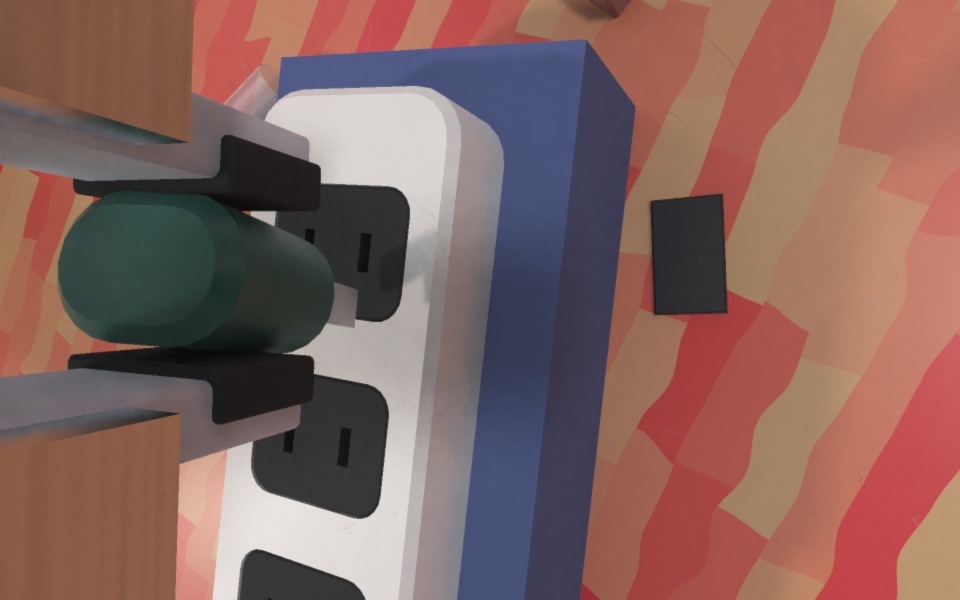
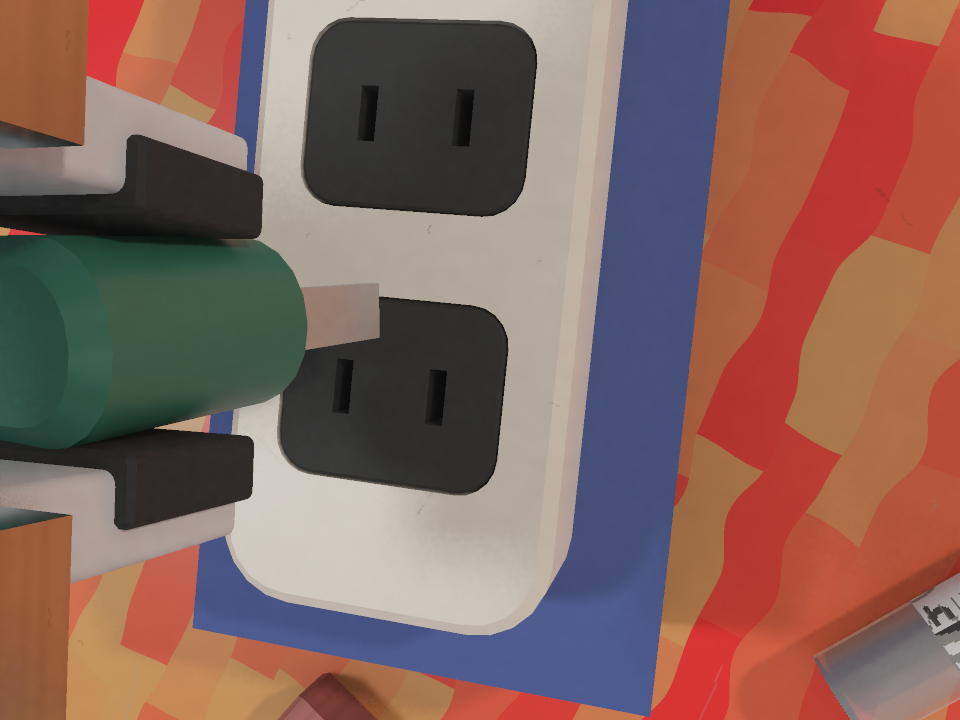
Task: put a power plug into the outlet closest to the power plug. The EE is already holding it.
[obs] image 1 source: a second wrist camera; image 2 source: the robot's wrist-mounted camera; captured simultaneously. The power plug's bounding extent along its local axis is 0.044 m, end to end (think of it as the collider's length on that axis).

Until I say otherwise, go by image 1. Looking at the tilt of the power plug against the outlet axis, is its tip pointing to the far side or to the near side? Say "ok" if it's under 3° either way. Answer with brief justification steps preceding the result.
If it were straight, the power plug would be seen about 39° from end-on
It's seen about 25° from end-on
Its tail end leans 39 - 25 = 14° to the near side, so its tip points to the far side
Answer: Far side
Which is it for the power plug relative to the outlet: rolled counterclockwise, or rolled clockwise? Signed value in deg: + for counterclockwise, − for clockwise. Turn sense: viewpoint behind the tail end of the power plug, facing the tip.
4
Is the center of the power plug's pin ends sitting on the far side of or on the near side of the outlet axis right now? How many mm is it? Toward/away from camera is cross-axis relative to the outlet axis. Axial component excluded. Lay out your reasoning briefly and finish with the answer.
Image 1: tip at [317, 306], outlet at [335, 250]
Image 2: tip at [330, 308], outlet at [388, 391]
Let g be the gap along the axis, d the offset away from image 1's camera, and s the offset downward in image 1
s ≈ 10.2 mm
In image 1 it looks 1.7 mm out along the axis: 0.61 g + 0.79 d - 0.05 s = 1.7
In image 2 it looks 5.0 mm out along the axis: 0.33 g - 0.91 d - 0.25 s = 5.0
Solving: g = 9.8 mm, d = -4.8 mm
Answer: Near side, 4.8 mm
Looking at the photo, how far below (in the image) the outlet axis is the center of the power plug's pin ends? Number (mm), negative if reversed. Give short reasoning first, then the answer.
Tip at [317, 306], outlet at [335, 250]
Gap along the axis ≈ 9.8 mm
Pushed straight in, it lands at [352, 307]
Its miss has a component of 55.8 px toward the bottom of the picture
Scale that way ≈ 5.48 px/mm
Offset = 55.8 / 5.48 = 10.2 mm
Answer: 10.2
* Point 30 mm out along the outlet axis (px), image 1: [206, 230]
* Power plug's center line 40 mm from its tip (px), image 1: [160, 269]
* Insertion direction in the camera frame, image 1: [0.42, 0.02, 0.91]
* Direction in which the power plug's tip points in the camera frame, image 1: [0.19, 0.11, 0.98]
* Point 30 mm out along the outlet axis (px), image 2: [287, 410]
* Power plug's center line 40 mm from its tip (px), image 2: [32, 339]
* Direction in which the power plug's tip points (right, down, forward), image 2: [0.45, -0.11, 0.88]
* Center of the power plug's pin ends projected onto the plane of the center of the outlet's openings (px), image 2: [360, 310]
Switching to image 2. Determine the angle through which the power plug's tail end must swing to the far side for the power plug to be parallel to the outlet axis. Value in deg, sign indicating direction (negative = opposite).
-14
